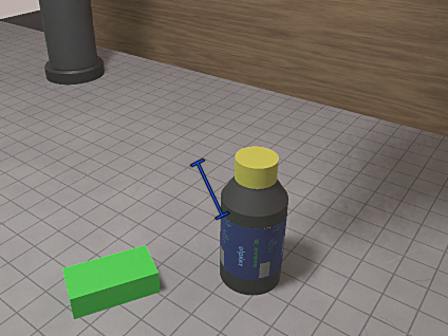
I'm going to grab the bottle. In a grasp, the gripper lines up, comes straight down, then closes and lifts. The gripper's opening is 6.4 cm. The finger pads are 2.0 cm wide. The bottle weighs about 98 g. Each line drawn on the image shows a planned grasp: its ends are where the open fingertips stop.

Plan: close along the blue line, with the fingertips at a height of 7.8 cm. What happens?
The fingers miss it, and close on air.
